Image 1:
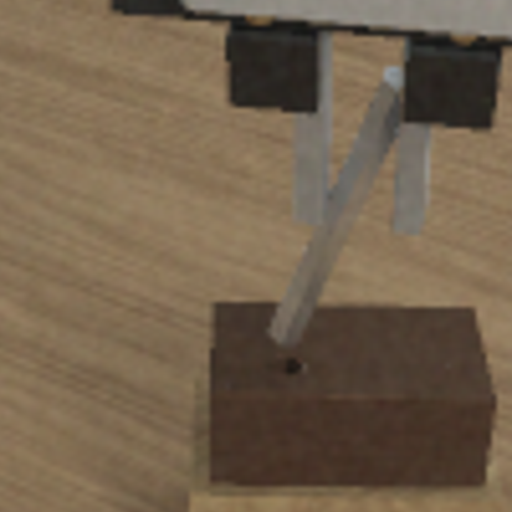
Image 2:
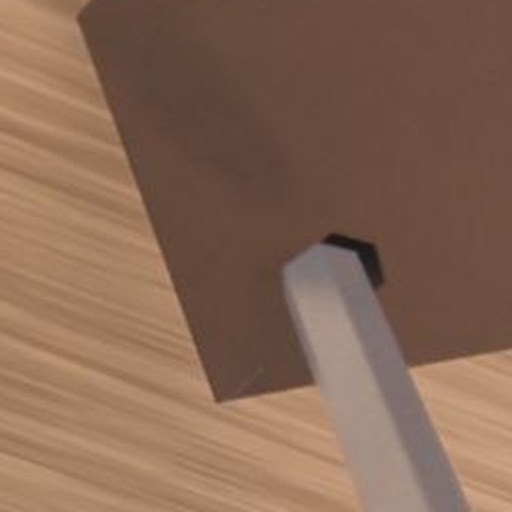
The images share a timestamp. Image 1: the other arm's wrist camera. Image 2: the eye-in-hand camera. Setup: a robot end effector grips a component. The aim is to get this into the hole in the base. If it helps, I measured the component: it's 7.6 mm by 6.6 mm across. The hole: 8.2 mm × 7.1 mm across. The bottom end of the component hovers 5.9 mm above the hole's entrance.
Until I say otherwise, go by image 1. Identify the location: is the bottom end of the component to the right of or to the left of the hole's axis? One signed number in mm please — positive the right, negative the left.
-1
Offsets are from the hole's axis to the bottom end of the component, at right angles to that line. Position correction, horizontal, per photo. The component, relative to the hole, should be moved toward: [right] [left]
Right
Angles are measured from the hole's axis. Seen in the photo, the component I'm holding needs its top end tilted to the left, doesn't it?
Yes
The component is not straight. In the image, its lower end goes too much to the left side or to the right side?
left
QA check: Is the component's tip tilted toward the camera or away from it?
The tip is tilted 14° away from the camera.
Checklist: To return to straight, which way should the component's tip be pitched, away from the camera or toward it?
The tip should be pitched 14° toward the camera.
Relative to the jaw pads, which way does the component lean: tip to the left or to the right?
Left
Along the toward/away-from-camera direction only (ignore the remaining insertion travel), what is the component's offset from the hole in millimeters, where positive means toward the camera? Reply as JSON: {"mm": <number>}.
{"mm": -3}
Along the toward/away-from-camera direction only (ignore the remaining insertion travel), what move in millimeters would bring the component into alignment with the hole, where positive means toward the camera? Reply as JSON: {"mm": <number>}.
{"mm": 3}
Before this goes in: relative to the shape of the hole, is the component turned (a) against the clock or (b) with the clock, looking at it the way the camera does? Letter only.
b
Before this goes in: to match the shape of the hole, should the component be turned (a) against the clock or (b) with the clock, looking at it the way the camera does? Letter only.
a
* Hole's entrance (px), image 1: [286, 364]
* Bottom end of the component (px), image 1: [284, 333]
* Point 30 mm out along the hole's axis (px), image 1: [292, 233]
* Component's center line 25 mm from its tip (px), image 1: [324, 245]
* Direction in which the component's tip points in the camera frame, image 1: [-0.31, 0.56, 0.77]
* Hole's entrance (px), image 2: [342, 271]
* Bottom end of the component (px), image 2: [320, 276]
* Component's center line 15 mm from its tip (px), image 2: [366, 390]
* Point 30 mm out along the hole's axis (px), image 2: [308, 466]
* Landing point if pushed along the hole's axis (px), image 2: [327, 246]
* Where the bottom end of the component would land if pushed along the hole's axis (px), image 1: [283, 358]
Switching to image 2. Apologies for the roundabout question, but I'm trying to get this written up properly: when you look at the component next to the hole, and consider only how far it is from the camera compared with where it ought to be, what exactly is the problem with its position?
It's too close to the camera
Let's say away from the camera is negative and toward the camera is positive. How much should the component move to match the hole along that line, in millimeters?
-2 mm
